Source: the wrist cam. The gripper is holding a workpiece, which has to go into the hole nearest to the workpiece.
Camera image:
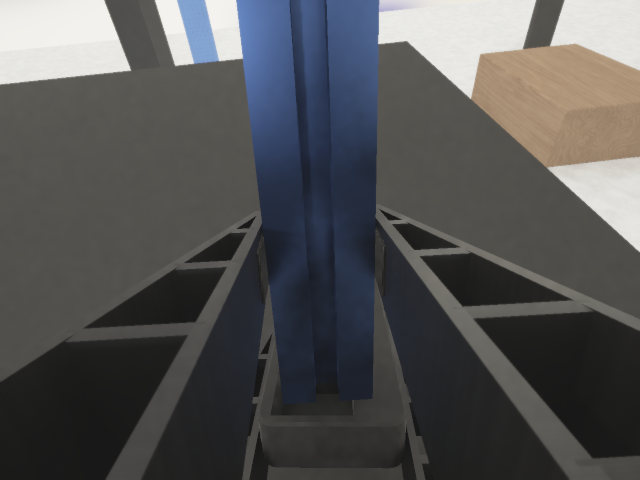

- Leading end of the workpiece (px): (325, 369)
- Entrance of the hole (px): (314, 384)
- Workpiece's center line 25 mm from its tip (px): (322, 313)
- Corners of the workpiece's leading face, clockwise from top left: (287, 345), (360, 341), (372, 398), (283, 404)
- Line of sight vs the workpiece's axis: 47.3°
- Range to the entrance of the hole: 15.7 cm
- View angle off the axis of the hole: 46.6°
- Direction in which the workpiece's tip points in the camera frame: [0.05, 0.91, 0.41]
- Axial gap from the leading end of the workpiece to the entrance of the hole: 11.2 mm
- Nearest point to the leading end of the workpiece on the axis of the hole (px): (312, 361)
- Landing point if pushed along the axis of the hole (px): (326, 392)

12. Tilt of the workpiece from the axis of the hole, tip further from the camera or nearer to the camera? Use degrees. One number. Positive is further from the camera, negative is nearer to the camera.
+1.2

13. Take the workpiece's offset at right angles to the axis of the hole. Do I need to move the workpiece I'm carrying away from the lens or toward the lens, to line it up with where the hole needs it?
I need to move it away from the lens.

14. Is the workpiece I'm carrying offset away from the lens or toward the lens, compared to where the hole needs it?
It's offset toward the lens.

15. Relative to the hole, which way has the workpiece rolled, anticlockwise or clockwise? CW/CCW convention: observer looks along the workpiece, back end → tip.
Anticlockwise

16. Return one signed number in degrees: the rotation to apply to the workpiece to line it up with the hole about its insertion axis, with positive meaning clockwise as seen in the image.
4.0

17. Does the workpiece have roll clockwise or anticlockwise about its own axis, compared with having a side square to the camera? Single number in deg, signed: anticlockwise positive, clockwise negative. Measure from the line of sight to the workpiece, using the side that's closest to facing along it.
+0.8
